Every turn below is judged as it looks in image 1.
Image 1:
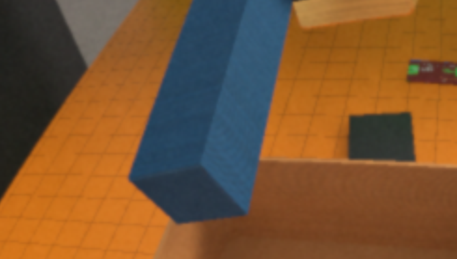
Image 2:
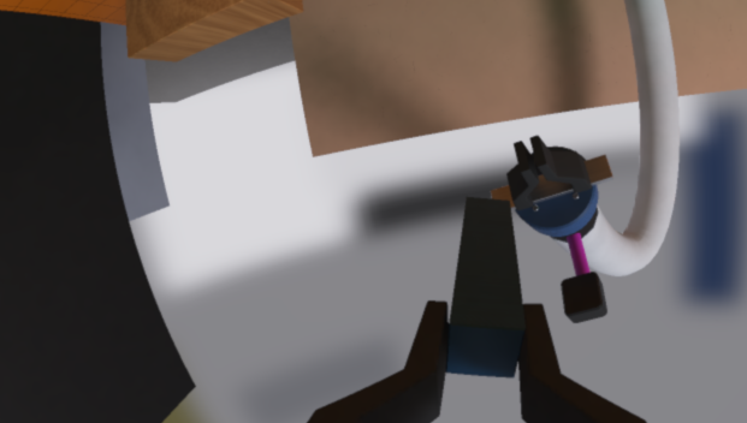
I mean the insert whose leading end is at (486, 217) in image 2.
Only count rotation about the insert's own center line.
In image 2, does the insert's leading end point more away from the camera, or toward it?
away

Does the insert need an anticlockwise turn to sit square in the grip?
no

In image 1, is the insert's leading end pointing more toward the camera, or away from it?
toward
